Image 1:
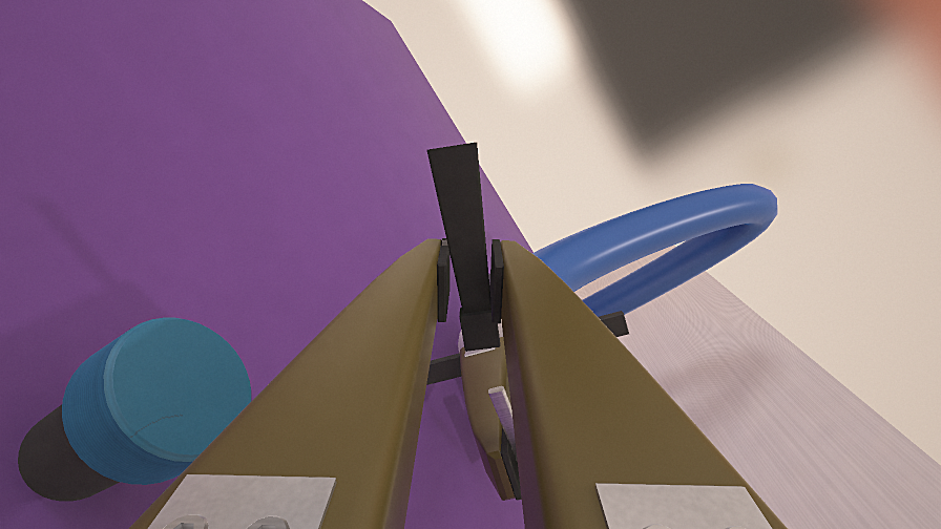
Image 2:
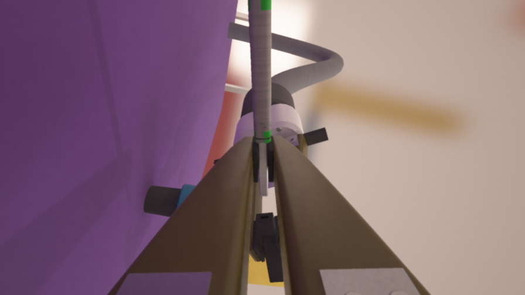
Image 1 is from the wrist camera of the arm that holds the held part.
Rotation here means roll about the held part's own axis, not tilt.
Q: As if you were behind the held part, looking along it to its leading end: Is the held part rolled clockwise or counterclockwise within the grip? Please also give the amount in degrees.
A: clockwise, 1 degree

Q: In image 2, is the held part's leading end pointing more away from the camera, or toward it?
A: toward
